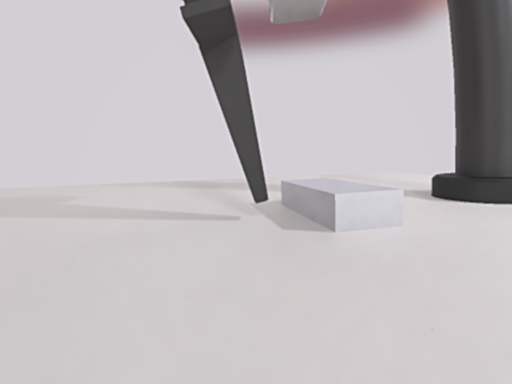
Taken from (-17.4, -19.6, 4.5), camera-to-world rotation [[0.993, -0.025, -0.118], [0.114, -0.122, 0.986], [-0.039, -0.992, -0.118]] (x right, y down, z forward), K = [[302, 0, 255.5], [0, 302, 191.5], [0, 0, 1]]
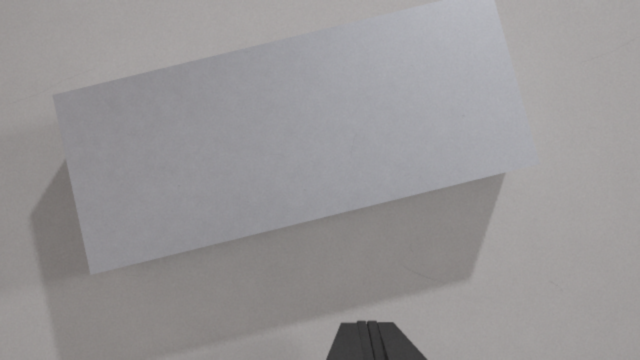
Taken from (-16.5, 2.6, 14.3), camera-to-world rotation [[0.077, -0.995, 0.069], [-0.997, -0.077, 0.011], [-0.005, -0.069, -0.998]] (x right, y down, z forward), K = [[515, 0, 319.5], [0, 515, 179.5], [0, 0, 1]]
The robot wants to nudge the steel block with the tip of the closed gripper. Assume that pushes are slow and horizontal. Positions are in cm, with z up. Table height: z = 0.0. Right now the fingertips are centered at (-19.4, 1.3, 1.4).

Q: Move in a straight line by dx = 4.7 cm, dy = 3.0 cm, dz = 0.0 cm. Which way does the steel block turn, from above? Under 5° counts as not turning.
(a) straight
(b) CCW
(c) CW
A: c
